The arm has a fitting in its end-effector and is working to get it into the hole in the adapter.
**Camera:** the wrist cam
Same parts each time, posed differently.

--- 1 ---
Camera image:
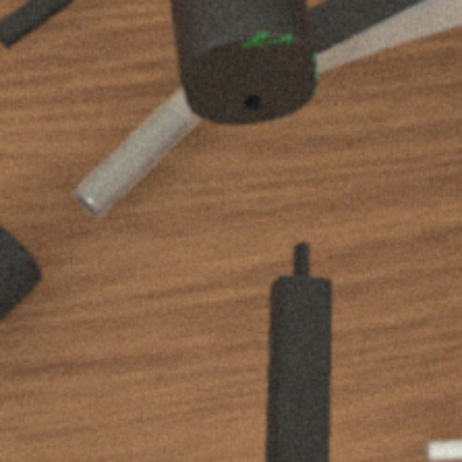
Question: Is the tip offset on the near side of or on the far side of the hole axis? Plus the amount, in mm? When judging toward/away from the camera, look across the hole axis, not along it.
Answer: Near side, 1.6 mm
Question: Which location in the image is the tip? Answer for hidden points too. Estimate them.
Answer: (301, 246)
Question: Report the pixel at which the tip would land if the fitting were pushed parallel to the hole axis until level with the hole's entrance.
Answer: (276, 94)
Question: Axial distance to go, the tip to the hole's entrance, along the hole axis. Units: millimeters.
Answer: 22.0 mm

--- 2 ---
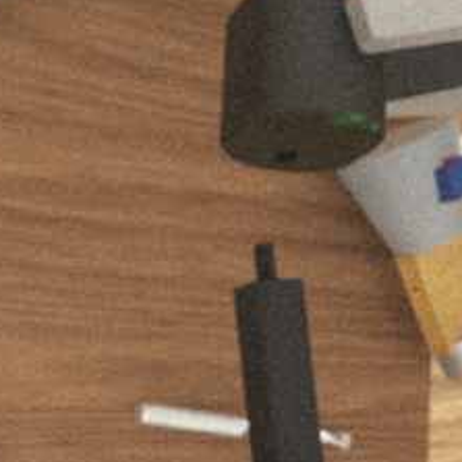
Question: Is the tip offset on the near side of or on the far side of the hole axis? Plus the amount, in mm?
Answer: Far side, 1.1 mm
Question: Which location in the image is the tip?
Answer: (263, 245)
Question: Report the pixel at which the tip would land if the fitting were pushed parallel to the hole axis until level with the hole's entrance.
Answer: (266, 159)
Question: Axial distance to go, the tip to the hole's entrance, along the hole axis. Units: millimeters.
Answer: 11.1 mm
